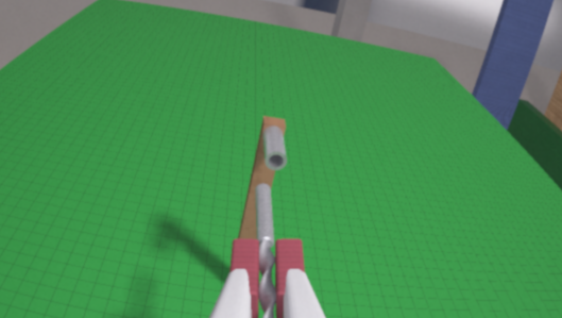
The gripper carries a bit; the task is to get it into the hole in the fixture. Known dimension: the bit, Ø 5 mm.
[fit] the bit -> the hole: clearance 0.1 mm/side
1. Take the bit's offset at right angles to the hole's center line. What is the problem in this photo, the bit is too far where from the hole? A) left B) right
A

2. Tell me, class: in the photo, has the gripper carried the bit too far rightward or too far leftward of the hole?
It has carried it too far leftward.

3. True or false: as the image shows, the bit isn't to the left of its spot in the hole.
False

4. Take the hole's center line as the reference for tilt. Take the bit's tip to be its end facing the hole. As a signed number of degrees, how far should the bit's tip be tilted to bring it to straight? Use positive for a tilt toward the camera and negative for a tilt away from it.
-5°

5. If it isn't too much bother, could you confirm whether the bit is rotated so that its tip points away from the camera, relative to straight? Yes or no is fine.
No
